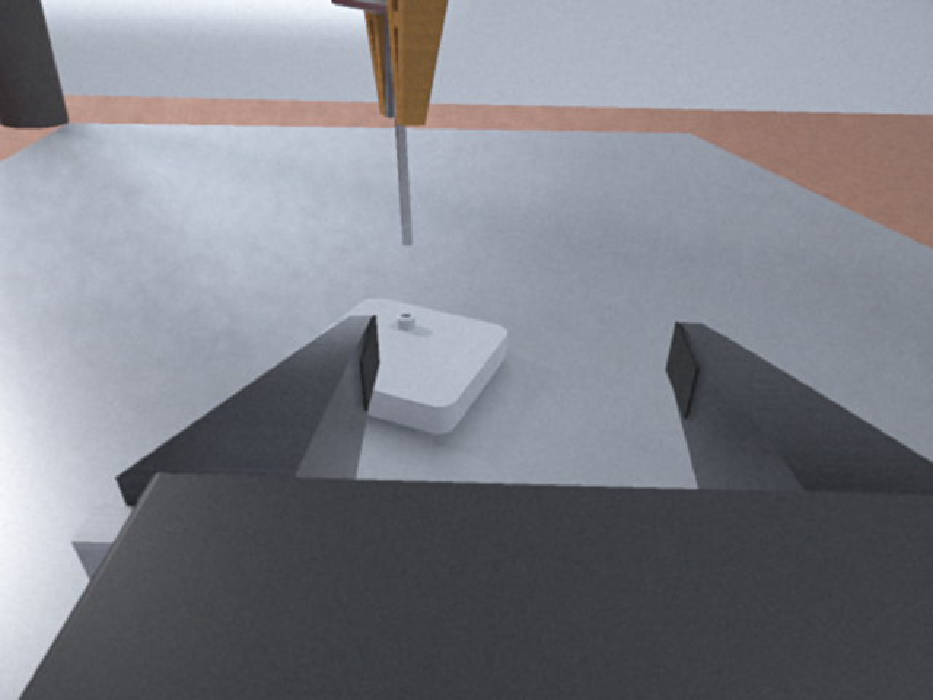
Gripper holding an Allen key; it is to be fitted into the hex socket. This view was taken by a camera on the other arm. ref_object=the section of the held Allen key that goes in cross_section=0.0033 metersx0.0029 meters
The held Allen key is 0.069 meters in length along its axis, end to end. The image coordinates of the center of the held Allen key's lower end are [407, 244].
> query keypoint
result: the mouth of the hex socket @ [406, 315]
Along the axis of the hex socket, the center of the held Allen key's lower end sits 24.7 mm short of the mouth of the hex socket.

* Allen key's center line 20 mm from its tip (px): [404, 184]
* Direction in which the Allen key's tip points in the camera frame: [0.00, 0.80, 0.60]
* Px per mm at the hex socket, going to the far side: 1.4
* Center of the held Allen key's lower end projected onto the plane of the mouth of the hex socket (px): [407, 313]

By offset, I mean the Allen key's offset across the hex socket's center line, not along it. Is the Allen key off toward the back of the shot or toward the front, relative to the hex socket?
Toward the back

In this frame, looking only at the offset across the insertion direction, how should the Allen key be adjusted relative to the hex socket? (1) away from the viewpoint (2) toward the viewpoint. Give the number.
2

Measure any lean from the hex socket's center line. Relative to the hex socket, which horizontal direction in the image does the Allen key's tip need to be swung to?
Left

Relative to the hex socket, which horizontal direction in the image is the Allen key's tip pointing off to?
Right

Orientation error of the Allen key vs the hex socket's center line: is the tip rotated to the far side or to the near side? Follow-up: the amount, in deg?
7 degrees to the far side

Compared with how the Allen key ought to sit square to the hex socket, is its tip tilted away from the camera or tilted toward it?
Away from the camera

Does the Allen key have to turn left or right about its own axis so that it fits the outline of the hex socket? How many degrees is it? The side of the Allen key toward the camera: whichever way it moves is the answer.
Hard to tell from this view: somewhere between 11 degrees right and 76 degrees right. A closer look or another angle would help.
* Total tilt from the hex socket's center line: 7 degrees
